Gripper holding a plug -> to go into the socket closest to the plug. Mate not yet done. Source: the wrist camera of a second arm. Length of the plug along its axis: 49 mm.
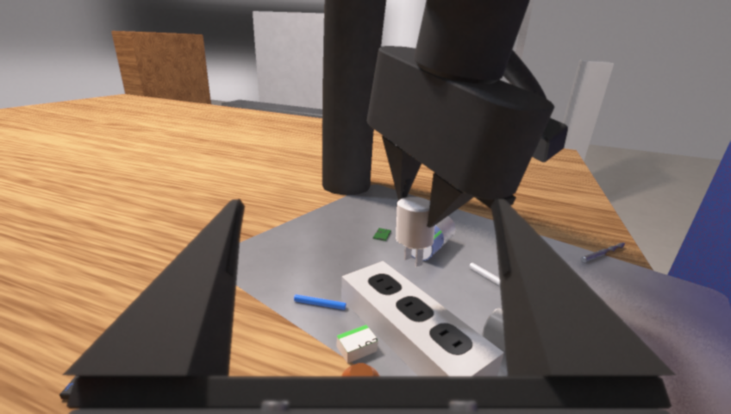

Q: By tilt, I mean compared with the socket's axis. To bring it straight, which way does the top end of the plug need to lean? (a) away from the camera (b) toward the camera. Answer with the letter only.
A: b
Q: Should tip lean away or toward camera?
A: away
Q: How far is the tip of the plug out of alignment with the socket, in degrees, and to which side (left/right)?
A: 3 degrees, right
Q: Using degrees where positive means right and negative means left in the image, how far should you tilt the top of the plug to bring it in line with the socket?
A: 3°
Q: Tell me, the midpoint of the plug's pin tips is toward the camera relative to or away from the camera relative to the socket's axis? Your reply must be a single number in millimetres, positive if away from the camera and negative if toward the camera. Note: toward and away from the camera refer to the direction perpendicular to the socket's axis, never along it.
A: 6
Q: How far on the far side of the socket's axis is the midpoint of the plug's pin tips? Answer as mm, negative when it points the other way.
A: 6
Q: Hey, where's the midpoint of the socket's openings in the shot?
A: (414, 308)
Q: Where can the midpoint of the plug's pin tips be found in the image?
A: (413, 262)
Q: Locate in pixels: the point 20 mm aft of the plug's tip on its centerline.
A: (414, 238)
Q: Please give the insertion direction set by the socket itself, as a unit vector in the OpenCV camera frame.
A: [-0.05, 0.91, 0.42]
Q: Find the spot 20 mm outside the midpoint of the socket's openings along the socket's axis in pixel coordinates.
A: (417, 287)
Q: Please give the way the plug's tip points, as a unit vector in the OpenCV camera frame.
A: [-0.01, 0.93, 0.36]
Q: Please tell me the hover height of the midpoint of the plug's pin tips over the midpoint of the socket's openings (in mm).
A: 38
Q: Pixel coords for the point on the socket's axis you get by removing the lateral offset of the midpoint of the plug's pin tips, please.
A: (419, 268)
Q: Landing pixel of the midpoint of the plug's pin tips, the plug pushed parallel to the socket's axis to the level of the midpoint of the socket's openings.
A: (408, 302)
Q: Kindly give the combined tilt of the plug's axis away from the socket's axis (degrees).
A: 4
